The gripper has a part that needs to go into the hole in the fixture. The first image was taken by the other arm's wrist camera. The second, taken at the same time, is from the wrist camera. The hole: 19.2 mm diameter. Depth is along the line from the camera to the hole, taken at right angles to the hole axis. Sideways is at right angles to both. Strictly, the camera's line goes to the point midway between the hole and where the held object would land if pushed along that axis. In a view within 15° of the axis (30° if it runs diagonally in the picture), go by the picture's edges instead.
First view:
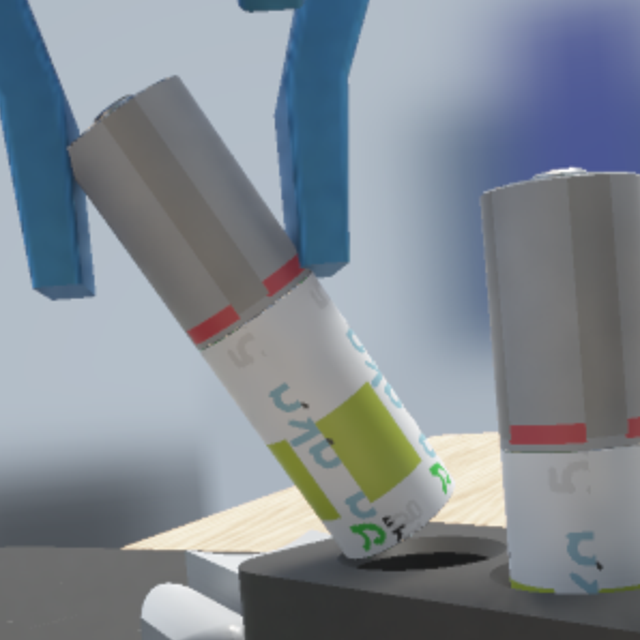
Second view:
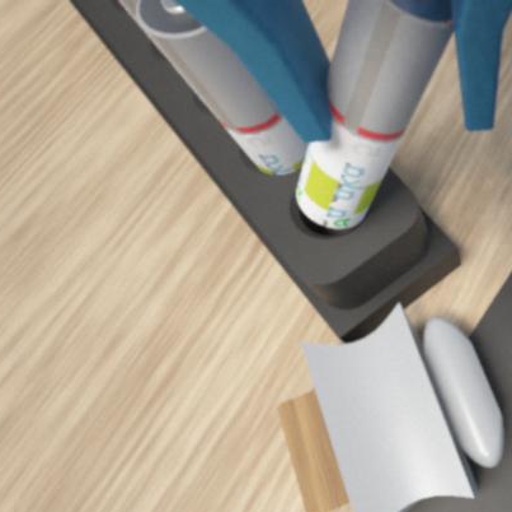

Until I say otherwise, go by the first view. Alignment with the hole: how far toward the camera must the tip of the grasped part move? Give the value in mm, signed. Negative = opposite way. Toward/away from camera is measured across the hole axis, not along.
1.8
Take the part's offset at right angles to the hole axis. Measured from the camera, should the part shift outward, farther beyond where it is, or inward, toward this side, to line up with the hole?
Inward
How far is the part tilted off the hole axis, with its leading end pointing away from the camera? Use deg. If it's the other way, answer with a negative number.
12
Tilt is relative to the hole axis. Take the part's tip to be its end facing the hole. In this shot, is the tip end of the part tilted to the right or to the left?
It's tilted to the right.
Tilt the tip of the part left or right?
Left
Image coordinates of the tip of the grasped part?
[400, 518]
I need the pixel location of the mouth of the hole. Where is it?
[421, 552]
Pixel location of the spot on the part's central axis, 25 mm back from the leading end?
[297, 372]
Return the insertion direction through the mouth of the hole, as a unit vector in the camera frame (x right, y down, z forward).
[0.09, 0.99, 0.06]
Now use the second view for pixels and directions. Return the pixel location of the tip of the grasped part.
[332, 200]
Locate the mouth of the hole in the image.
[330, 202]
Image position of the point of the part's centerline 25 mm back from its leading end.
[355, 139]
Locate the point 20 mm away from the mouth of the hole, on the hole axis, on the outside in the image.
[302, 160]
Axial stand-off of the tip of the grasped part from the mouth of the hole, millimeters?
4.5 mm
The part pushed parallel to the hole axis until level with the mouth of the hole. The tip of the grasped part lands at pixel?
[338, 209]
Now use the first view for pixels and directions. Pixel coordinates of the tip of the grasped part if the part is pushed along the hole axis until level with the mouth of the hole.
[403, 551]
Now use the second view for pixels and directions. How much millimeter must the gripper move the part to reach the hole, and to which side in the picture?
0.7 mm to the left
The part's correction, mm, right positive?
-0.7 mm
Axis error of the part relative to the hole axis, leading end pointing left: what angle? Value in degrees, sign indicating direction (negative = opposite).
29
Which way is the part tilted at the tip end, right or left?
Left
